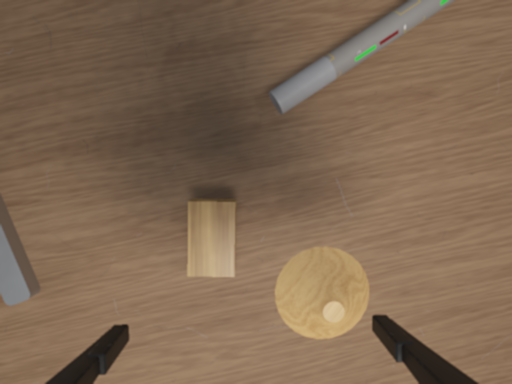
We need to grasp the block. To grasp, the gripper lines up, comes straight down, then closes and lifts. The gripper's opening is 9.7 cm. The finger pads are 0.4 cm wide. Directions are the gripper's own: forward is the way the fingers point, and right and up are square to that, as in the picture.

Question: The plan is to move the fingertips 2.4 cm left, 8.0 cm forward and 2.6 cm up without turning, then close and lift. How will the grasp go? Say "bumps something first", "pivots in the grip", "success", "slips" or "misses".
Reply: success

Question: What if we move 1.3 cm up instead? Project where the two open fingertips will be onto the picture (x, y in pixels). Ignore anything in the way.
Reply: (127, 299) and (371, 290)

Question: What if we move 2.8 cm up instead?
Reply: (125, 261) and (371, 253)
